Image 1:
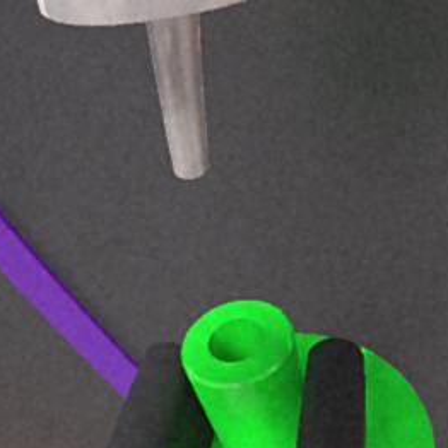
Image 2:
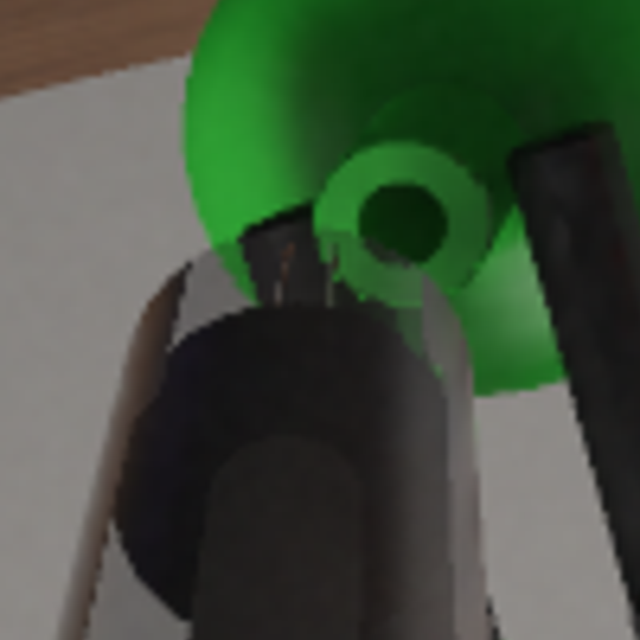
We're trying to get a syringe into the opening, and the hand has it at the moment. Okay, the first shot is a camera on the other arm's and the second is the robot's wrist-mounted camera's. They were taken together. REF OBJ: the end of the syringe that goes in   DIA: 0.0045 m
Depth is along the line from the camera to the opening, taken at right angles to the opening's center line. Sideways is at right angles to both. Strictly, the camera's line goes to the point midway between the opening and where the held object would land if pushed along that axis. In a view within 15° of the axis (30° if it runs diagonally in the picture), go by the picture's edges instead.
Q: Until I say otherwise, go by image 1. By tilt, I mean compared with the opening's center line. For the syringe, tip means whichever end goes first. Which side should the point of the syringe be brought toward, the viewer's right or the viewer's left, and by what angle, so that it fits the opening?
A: The viewer's right, 5°
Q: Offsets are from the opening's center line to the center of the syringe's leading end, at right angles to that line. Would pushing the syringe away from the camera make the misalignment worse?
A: Yes
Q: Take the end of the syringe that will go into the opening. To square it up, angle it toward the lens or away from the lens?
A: Toward the lens
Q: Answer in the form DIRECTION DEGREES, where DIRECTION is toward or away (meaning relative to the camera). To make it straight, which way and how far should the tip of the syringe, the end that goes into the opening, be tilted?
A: toward 9
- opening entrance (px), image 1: [236, 339]
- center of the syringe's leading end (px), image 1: [191, 167]
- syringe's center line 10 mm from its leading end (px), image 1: [180, 84]
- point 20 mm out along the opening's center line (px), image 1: [192, 204]
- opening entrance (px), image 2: [402, 224]
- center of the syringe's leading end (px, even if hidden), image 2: [311, 257]
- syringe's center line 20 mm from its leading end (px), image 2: [298, 377]
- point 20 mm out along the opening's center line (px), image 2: [348, 306]
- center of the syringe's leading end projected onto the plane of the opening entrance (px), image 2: [373, 174]
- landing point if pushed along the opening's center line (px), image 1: [235, 312]
